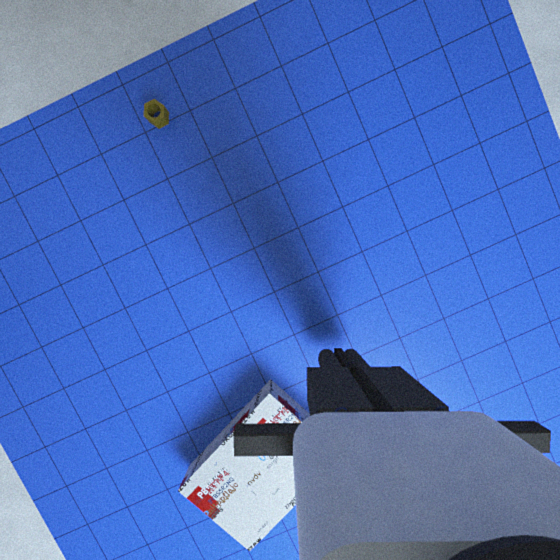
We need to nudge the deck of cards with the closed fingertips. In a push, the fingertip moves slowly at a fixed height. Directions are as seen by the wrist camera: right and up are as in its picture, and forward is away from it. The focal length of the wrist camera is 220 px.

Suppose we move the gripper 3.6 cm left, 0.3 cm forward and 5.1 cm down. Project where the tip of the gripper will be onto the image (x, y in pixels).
(283, 432)

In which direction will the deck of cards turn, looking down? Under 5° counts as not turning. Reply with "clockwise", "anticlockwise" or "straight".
straight

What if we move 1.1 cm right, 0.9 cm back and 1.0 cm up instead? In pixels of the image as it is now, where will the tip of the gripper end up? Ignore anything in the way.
(359, 346)

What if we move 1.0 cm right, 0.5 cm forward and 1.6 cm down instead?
(350, 378)
